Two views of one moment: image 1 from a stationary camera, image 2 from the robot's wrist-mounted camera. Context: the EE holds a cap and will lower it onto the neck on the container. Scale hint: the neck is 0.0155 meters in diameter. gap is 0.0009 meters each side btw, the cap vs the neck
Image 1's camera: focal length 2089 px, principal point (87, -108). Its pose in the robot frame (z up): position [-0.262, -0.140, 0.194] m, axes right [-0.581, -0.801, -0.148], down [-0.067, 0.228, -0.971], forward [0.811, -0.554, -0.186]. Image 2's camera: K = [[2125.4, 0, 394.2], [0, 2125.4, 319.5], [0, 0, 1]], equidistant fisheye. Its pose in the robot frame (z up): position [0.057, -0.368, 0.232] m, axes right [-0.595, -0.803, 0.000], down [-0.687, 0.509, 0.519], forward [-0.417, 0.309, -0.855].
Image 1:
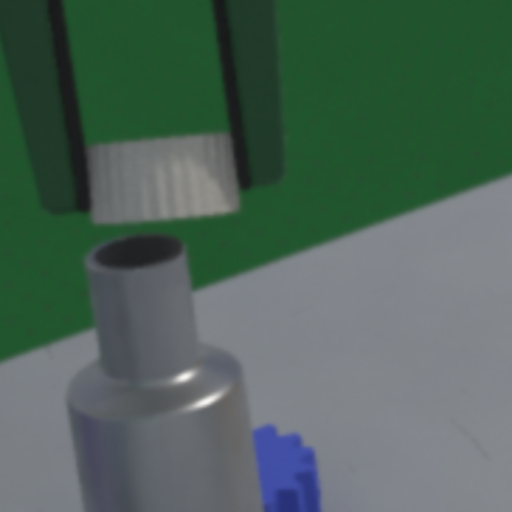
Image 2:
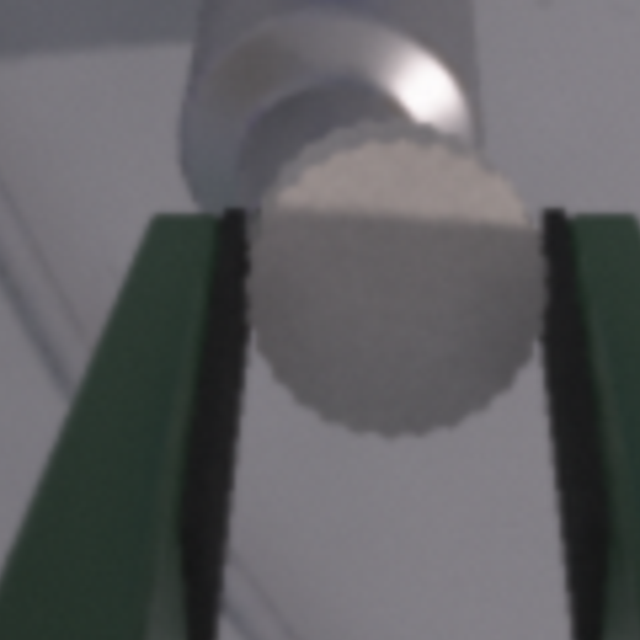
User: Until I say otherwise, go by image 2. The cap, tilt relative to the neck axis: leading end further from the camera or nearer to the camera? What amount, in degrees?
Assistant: Further, 18°
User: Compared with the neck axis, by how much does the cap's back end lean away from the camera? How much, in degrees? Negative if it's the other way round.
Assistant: -18
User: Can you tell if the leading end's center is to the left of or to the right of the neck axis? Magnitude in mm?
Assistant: Right, 5.4 mm
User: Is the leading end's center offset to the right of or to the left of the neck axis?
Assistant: Right
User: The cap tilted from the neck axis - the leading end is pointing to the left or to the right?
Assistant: Left
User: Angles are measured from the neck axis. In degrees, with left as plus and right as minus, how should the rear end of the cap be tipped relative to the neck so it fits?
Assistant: +2°
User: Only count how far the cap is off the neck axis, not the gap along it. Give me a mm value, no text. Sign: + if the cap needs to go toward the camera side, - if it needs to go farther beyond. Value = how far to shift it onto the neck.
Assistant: -2.8
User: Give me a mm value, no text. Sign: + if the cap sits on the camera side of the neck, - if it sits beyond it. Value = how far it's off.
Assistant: 2.8
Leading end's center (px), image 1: (166, 216)
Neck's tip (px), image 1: (134, 251)
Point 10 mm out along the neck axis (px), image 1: (125, 189)
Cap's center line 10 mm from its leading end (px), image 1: (159, 151)
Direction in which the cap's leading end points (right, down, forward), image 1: [0.09, 0.99, -0.13]
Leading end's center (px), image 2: (390, 259)
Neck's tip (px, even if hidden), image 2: (323, 263)
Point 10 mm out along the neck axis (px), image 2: (320, 327)
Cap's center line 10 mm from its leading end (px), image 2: (396, 286)
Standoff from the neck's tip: 3.9 mm
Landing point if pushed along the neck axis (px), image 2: (390, 236)
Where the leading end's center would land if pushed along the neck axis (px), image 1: (169, 240)
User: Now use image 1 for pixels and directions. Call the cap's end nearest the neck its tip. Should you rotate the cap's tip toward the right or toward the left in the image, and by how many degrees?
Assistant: Toward the right, 3°
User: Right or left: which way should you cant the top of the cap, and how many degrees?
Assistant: Left, 3 degrees
